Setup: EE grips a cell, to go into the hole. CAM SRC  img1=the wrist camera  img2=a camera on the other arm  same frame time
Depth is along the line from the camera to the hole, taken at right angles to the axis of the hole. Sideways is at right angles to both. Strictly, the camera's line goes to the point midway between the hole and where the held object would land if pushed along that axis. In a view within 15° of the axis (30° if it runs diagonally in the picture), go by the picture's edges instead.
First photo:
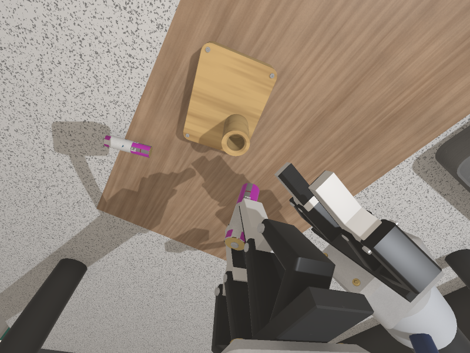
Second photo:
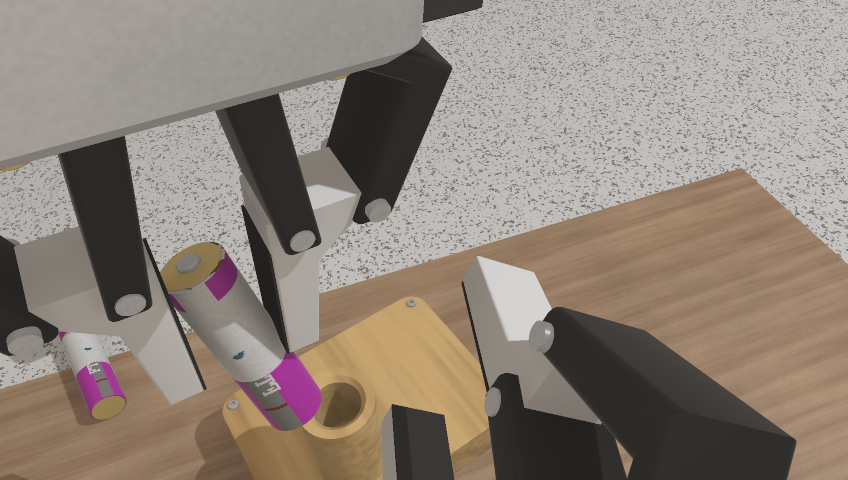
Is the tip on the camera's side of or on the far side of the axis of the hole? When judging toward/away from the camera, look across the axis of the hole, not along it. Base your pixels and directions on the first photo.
far side
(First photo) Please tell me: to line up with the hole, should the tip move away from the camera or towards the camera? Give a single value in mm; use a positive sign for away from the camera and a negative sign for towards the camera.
-20
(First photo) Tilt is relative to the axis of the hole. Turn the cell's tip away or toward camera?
away
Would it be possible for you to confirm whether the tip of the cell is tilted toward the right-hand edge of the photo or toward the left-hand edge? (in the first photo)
It is tilted toward the right-hand edge.
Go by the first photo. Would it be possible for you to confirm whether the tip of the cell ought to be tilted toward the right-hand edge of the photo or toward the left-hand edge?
It ought to be tilted toward the left-hand edge.
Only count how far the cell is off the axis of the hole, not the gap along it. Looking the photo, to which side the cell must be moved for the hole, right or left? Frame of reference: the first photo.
Left
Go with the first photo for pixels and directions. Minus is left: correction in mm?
-11 mm
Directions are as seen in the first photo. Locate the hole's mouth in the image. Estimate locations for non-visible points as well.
[235, 143]
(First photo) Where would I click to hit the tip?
[250, 189]
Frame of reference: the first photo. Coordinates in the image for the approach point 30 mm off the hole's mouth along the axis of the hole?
[235, 162]
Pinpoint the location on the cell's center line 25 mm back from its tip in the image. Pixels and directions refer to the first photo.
[243, 213]
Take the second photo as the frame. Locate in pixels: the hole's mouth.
[335, 401]
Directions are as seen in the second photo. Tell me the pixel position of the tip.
[295, 405]
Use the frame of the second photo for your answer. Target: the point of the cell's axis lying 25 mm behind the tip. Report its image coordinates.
[248, 343]
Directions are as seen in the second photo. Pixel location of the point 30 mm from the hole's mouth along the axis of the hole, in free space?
[318, 348]
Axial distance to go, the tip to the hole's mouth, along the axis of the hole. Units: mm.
39 mm
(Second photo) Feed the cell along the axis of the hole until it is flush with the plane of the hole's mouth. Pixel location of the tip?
[322, 472]
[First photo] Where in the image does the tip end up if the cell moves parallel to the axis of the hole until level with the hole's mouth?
[248, 162]
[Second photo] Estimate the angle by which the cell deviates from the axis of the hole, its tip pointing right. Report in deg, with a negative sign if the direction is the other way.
10
